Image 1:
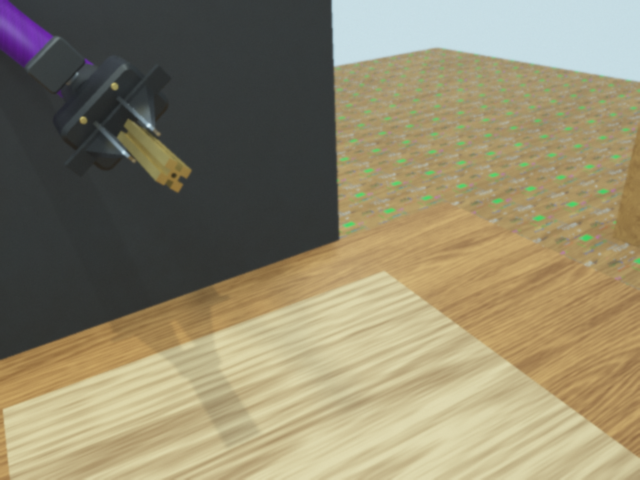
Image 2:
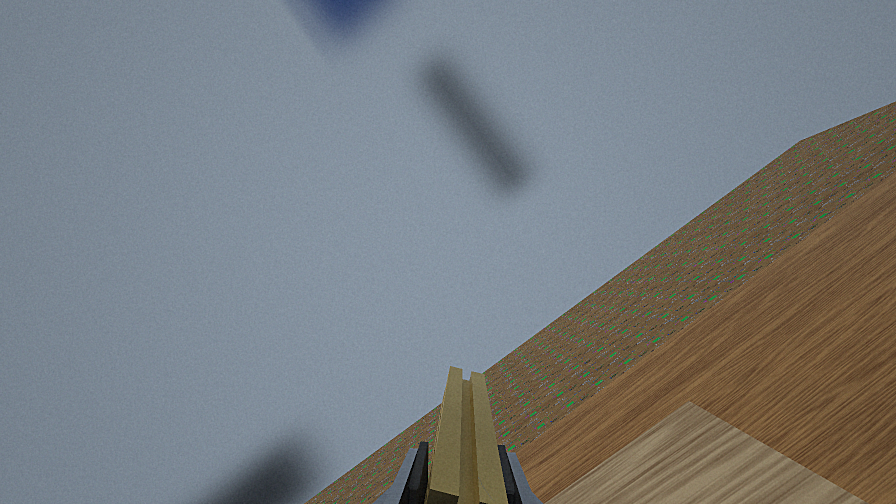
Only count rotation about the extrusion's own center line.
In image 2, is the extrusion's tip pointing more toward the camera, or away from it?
away
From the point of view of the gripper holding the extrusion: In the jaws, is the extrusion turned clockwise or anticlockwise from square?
clockwise
